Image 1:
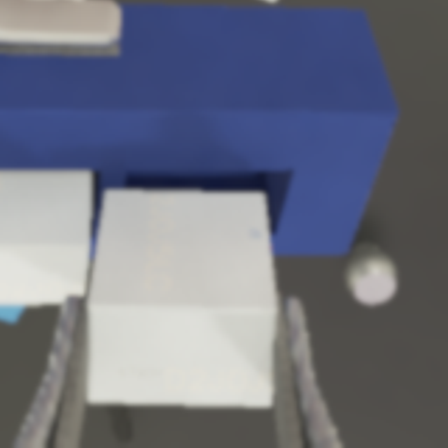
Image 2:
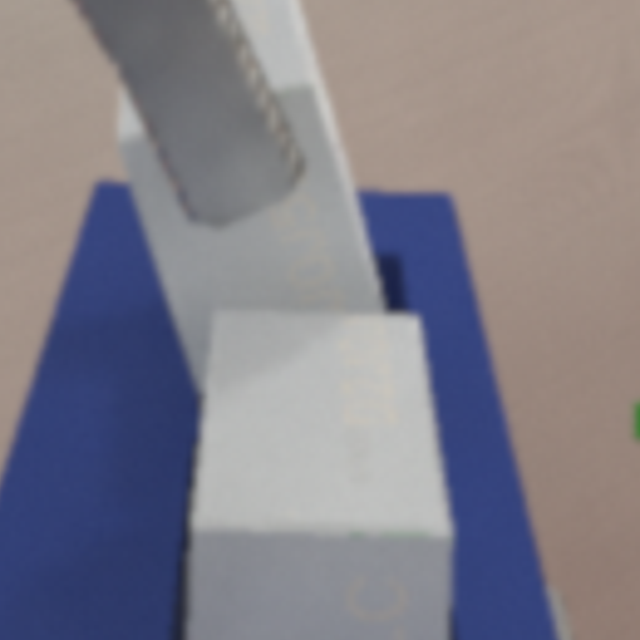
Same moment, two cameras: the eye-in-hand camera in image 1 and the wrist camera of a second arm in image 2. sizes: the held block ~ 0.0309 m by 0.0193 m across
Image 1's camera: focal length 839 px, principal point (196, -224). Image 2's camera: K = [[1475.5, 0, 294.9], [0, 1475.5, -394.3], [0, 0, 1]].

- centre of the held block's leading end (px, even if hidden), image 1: (184, 232)
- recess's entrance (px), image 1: (204, 204)
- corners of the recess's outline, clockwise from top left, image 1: (126, 170), (294, 170), (275, 234), (118, 237)
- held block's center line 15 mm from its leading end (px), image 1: (182, 294)
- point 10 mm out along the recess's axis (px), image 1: (209, 251)
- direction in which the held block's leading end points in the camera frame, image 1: [0.00, -0.21, 0.98]
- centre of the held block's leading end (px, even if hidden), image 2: (283, 276)
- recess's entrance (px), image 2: (309, 323)
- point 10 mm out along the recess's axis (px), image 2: (312, 235)
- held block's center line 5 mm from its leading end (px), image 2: (270, 235)
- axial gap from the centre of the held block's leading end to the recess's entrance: 7.9 mm
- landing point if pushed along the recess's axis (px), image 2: (280, 347)
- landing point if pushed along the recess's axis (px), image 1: (181, 195)
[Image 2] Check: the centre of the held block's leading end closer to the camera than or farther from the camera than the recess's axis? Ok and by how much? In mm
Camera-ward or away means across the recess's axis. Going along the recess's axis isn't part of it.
5.3 mm closer
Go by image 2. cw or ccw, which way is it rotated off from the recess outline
ccw
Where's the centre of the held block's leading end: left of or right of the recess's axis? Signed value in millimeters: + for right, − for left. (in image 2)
-3.0
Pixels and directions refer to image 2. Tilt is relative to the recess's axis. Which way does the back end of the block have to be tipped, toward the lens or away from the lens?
Away from the lens
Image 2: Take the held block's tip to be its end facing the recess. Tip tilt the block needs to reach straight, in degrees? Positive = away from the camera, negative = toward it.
-8°
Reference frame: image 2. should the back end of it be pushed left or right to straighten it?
right
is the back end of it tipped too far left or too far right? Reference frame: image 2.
left
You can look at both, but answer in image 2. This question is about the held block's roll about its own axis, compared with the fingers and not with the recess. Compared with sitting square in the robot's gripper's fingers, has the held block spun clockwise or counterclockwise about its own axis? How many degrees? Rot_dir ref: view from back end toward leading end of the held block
0°
